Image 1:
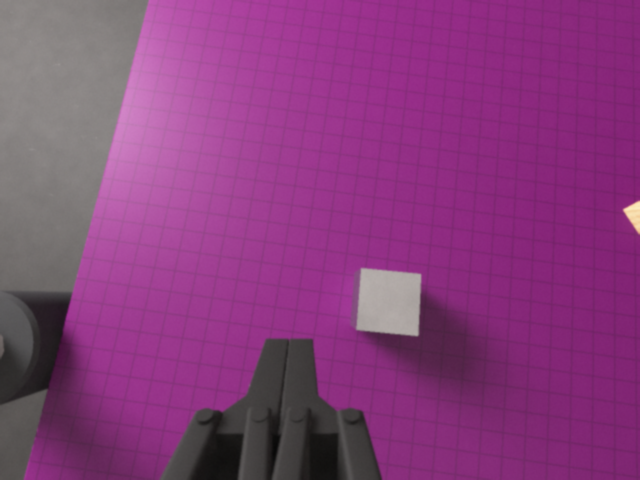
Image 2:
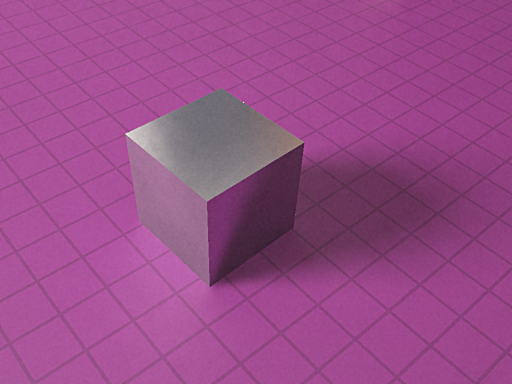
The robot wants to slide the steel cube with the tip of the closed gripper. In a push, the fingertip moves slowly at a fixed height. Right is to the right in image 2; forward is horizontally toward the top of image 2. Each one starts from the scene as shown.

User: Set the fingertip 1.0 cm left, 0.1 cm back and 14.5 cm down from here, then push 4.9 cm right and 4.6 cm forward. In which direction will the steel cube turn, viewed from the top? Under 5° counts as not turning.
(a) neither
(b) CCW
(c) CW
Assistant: b

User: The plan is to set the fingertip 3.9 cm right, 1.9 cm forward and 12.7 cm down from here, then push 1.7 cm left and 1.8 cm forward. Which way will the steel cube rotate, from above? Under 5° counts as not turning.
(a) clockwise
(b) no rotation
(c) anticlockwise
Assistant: a

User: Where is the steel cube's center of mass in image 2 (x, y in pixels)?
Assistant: [215, 184]

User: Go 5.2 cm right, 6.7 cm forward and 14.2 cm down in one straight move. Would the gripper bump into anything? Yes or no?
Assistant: Yes

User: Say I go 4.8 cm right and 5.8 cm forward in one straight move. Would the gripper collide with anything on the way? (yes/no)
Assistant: no
